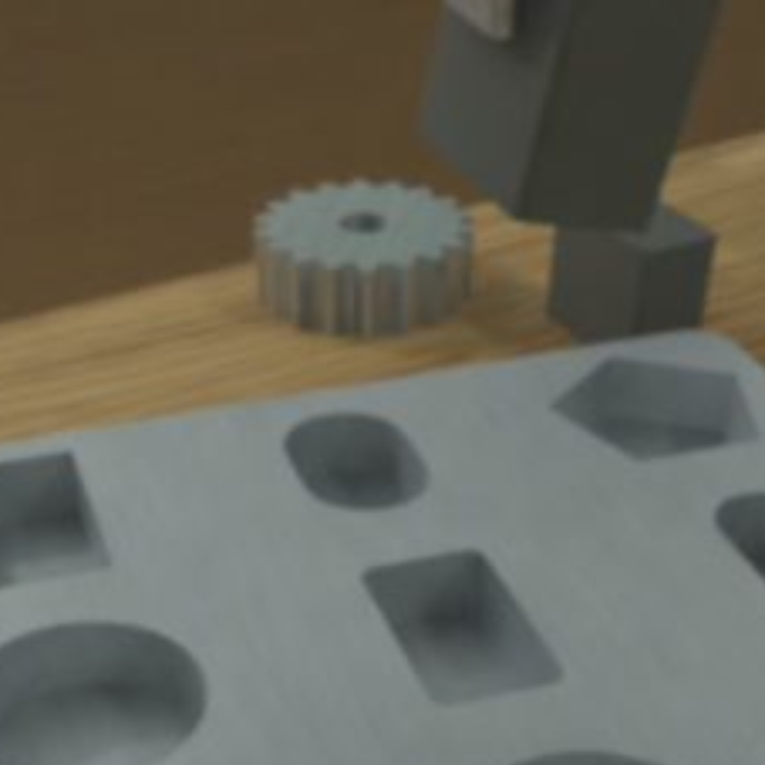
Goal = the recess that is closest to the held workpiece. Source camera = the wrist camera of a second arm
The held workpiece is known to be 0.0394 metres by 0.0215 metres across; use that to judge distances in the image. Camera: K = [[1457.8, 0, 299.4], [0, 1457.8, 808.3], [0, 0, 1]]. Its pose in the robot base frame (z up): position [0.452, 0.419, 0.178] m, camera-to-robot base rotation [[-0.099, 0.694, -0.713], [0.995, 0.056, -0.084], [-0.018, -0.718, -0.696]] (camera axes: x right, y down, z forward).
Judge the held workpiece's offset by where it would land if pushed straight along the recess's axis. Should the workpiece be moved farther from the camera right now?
No

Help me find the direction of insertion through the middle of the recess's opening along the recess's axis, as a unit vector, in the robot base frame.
[0.00, 0.00, -1.00]

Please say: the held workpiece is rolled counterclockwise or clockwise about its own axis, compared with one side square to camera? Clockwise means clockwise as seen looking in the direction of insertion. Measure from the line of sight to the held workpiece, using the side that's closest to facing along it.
Counterclockwise

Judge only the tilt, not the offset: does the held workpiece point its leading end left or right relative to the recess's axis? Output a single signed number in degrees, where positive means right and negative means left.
-11

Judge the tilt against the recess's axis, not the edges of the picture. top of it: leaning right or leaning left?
right

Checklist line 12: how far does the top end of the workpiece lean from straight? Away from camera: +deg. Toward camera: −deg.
6°

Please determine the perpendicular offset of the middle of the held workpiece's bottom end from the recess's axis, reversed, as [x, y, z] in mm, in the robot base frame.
[1.9, -5.3, 0.0]

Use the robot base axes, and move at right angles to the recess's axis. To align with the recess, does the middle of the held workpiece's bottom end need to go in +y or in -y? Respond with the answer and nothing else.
-y
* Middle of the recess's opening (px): x=458, y=622
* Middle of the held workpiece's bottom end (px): x=526, y=178
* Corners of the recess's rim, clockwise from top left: x=356, y=570, x=479, y=547, x=571, y=680, x=435, y=709
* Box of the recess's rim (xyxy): [356, 547, 571, 709]
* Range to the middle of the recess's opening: 27.1 cm
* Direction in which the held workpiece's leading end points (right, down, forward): [-0.18, 0.76, 0.63]
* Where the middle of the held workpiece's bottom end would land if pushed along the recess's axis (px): x=487, y=618
